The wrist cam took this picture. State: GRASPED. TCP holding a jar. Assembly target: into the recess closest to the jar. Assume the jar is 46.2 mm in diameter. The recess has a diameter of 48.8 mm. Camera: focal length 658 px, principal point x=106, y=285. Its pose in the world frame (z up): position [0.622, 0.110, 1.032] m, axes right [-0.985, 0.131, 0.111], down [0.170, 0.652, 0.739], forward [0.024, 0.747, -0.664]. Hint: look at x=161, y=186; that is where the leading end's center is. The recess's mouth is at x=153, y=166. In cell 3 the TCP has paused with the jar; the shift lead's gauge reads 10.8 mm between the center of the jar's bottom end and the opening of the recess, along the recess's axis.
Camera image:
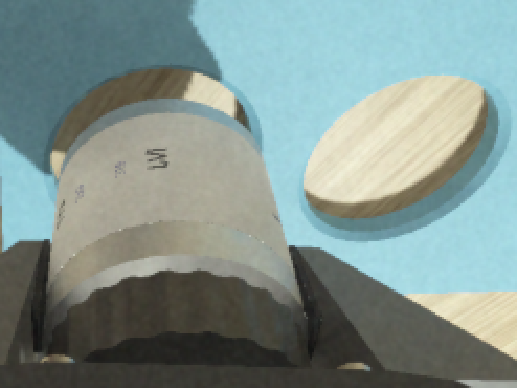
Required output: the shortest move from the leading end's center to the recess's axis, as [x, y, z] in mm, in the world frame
[0.3, 2.7, 0.0]
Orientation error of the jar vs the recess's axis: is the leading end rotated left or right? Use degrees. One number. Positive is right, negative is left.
6.3
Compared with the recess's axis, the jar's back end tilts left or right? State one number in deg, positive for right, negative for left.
-6.3
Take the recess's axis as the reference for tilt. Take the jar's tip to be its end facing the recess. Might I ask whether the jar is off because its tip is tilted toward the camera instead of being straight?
No
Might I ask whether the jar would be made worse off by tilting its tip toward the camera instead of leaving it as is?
No
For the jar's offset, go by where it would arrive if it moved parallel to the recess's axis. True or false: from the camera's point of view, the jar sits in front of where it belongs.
True
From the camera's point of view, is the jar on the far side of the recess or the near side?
The near side
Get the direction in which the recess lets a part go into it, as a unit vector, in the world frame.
[0.00, 0.00, -1.00]
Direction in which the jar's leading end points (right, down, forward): [0.01, -0.72, 0.70]
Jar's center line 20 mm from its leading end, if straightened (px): x=177, y=248
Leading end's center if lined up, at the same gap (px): x=161, y=195
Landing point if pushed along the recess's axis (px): x=153, y=156
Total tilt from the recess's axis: 7.4°
